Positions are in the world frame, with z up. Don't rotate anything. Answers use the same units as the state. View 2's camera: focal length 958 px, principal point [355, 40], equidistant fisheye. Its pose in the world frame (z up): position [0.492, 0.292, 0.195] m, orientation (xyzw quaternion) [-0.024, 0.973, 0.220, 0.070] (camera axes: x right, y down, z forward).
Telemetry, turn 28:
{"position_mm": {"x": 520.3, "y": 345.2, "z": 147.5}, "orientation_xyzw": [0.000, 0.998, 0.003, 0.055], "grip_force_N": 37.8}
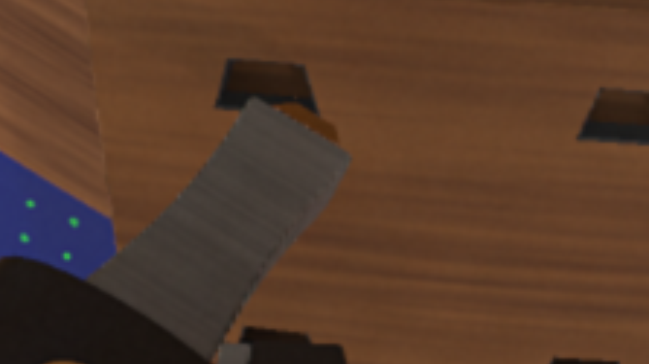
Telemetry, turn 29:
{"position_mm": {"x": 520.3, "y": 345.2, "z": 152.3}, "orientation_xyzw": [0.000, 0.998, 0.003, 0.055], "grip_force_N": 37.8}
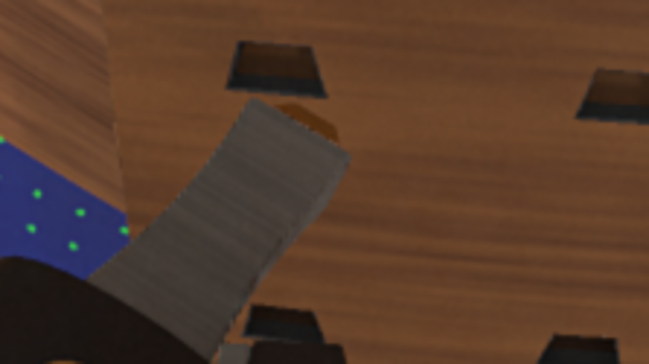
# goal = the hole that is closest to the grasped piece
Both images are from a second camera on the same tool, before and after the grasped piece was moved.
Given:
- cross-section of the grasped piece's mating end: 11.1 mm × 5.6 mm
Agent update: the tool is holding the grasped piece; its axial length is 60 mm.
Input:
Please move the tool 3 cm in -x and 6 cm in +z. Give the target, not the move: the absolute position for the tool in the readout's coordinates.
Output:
{"x": 490.3, "y": 345.2, "z": 212.3}
